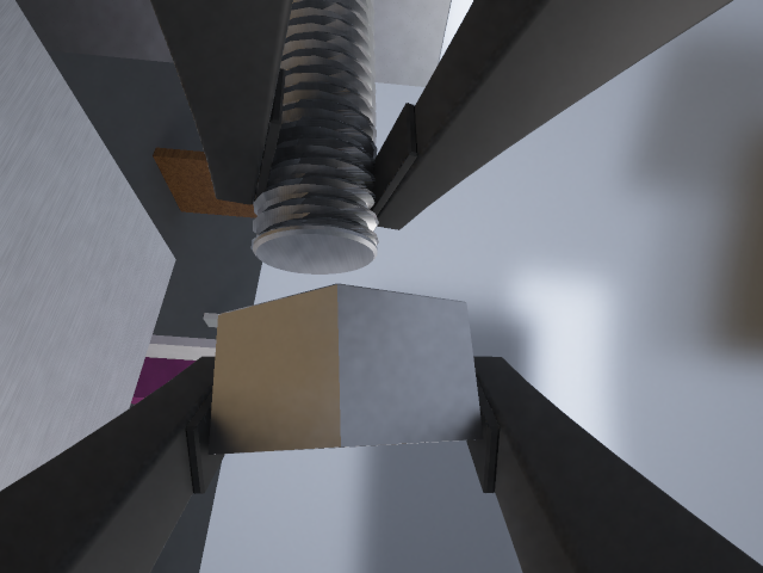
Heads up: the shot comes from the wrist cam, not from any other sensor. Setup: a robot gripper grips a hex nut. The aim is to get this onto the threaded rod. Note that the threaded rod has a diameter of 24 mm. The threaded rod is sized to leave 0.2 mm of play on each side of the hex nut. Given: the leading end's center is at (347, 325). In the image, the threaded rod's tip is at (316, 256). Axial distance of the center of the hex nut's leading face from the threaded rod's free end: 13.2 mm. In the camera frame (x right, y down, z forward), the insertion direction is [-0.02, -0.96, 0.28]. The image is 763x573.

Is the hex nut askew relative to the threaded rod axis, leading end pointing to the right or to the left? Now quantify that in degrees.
1° left
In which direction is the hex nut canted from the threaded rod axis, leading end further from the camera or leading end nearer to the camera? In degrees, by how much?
4° further
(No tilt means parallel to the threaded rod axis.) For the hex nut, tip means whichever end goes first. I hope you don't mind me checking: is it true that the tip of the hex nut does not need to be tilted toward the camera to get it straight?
No
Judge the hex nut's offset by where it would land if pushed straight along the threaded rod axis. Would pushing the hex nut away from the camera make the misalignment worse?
No
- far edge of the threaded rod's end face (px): (317, 274)
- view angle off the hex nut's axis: 75°
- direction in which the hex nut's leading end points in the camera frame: [-0.05, -0.94, 0.34]
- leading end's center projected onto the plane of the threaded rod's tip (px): (347, 255)
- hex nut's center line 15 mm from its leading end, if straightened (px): (347, 412)
